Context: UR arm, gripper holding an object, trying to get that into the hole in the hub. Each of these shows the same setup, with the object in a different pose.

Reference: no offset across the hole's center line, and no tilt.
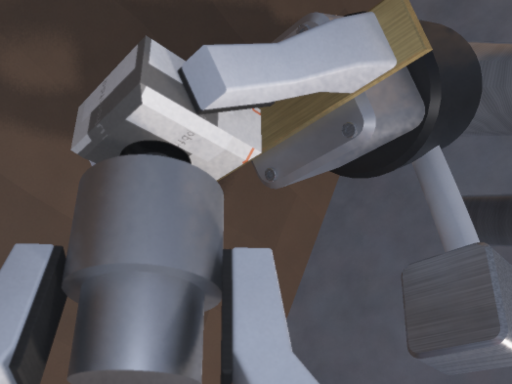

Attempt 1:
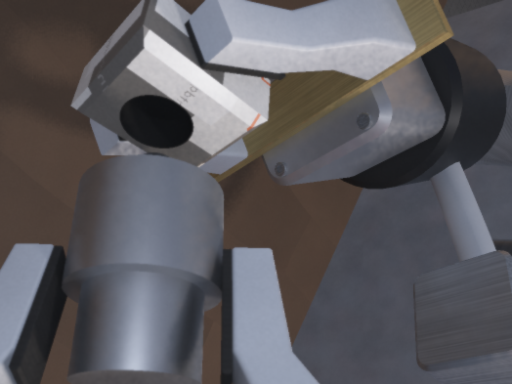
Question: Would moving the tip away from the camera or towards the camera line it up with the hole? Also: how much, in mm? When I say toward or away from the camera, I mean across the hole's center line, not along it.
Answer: 9 mm towards
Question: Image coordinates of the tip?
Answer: (155, 162)
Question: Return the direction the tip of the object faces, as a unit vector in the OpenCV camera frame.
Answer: [0.01, -0.89, 0.45]
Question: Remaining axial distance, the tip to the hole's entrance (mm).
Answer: 5 mm

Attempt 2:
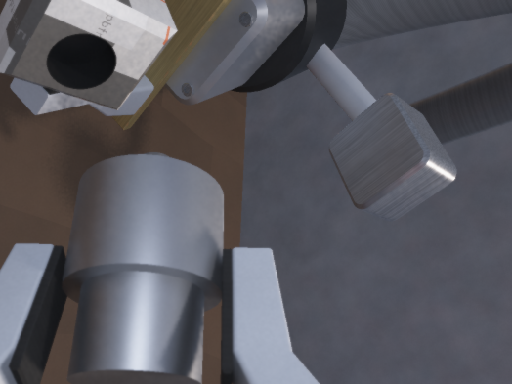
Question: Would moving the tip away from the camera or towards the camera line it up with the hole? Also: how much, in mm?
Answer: 8 mm towards
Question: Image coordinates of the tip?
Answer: (155, 162)
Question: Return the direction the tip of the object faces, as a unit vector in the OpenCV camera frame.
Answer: [0.01, -0.89, 0.45]
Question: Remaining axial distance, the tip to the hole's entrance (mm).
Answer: 30 mm
